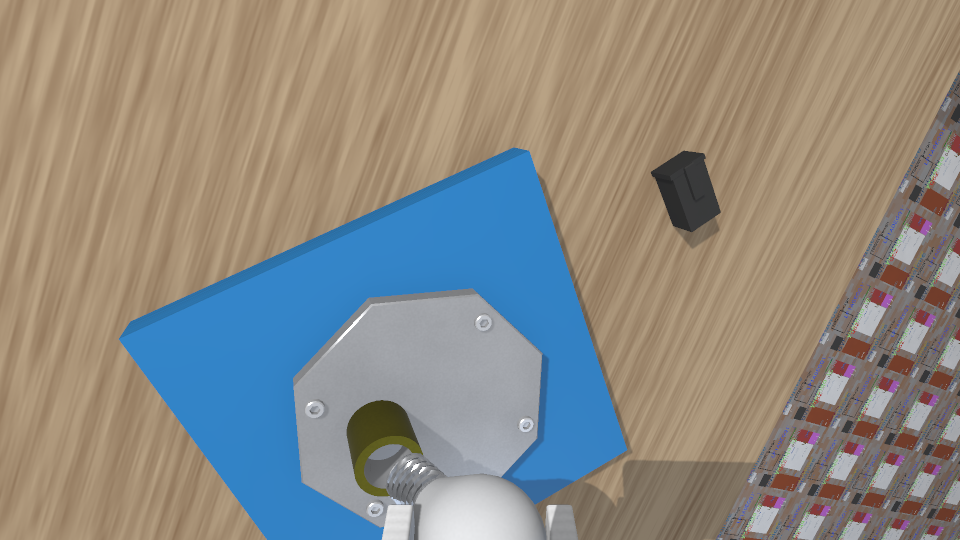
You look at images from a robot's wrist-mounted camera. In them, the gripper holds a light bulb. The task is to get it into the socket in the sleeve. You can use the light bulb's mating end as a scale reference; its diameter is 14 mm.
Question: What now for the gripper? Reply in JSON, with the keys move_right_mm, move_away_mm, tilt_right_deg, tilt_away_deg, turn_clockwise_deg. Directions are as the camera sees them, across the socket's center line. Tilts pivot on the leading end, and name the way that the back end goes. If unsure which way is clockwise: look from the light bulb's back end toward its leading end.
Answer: {"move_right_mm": -3.6, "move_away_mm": 0.7, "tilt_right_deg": -20, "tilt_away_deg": -5, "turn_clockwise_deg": 0}

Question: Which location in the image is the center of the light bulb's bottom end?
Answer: [406, 475]

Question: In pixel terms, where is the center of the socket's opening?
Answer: [389, 466]

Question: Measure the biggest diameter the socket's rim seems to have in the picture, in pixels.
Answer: 53 px

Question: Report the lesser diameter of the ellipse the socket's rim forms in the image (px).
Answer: 42 px

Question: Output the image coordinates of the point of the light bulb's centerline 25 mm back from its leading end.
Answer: [461, 527]

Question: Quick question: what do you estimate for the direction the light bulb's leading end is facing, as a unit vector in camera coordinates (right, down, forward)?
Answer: [-0.64, -0.24, 0.73]

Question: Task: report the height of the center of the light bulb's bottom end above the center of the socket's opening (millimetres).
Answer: 7 mm

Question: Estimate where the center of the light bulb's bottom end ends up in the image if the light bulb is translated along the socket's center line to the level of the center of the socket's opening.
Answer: [401, 460]

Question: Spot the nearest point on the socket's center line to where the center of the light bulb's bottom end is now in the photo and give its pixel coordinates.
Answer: [394, 482]
